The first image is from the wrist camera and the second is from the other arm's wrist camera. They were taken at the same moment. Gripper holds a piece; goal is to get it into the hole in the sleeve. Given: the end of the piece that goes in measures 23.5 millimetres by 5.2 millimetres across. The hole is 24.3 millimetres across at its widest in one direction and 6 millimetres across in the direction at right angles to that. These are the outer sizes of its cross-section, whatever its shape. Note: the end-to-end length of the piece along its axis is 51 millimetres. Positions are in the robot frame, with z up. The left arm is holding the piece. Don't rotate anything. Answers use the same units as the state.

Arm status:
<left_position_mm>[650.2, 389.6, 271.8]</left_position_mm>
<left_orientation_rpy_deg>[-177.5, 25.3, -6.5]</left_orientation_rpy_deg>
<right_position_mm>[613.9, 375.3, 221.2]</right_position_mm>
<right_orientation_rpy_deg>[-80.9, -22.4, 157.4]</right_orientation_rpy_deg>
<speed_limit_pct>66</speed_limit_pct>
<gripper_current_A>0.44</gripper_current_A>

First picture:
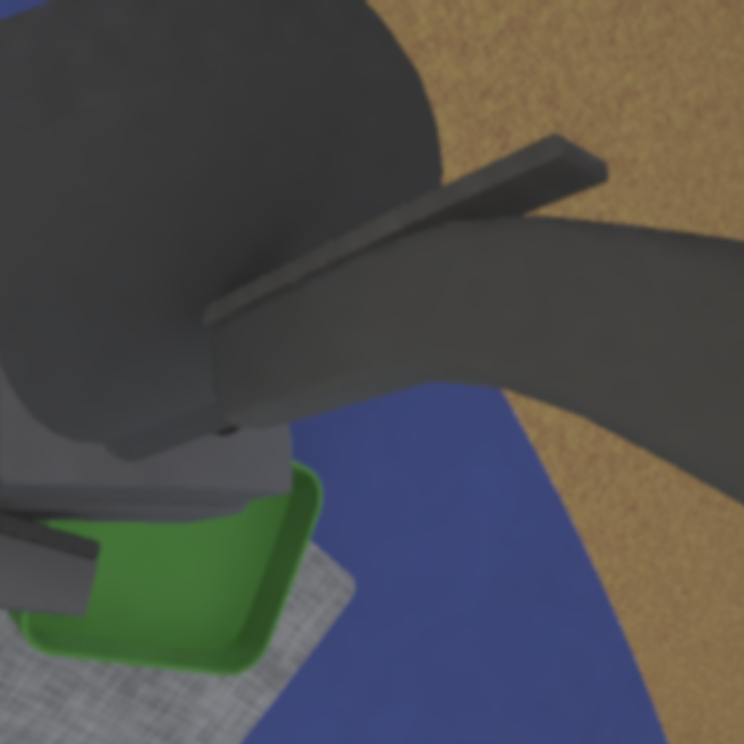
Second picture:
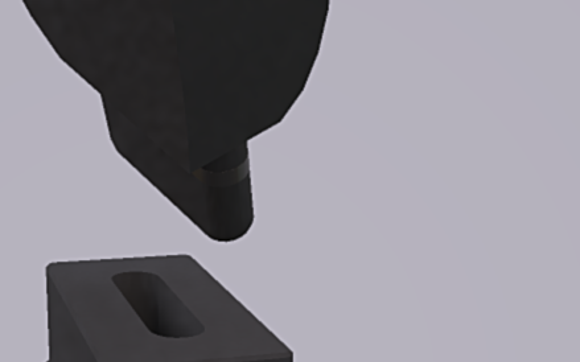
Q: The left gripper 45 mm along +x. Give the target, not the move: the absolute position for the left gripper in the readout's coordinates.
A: [695.2, 389.6, 271.8]

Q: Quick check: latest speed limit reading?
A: 66%
